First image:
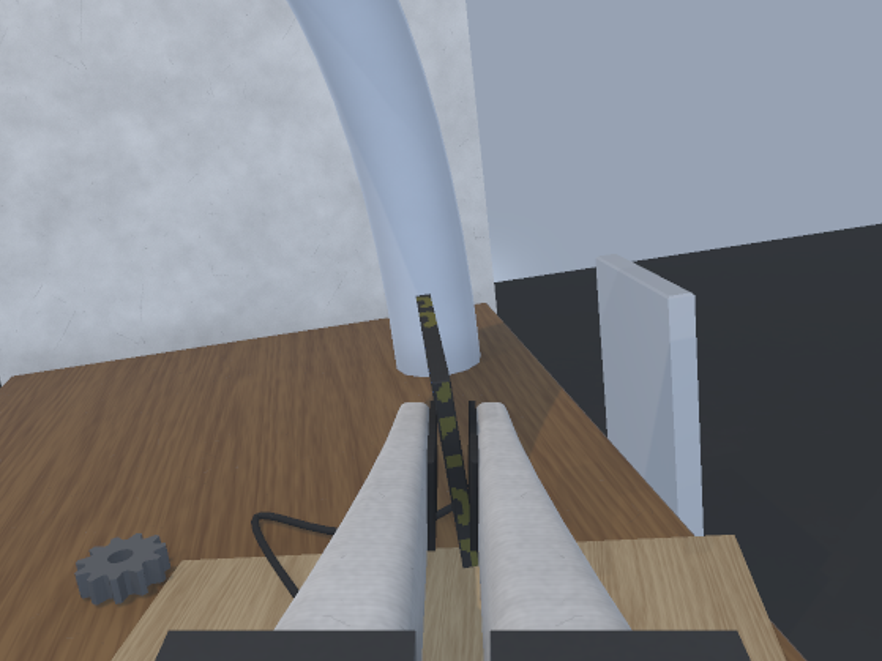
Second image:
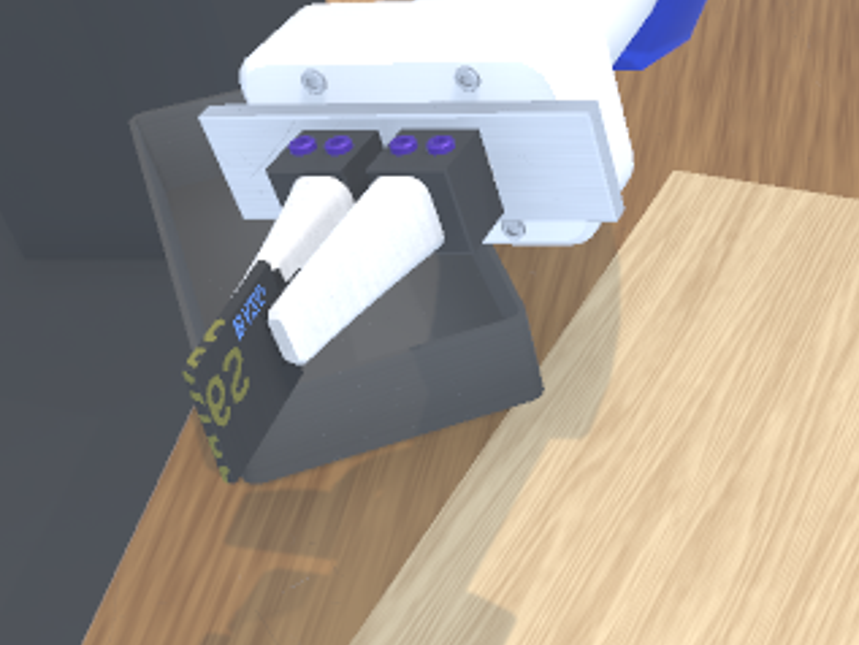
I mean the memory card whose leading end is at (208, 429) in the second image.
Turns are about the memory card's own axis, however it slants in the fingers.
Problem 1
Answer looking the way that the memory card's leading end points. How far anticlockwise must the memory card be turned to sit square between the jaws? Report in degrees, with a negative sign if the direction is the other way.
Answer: -8

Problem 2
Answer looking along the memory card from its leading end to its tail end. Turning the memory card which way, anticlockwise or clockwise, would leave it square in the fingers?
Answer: anticlockwise

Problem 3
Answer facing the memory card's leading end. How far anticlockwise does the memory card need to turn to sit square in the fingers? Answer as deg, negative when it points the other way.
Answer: 8

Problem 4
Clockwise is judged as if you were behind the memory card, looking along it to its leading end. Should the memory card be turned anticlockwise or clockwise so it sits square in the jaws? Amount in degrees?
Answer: clockwise, 8°
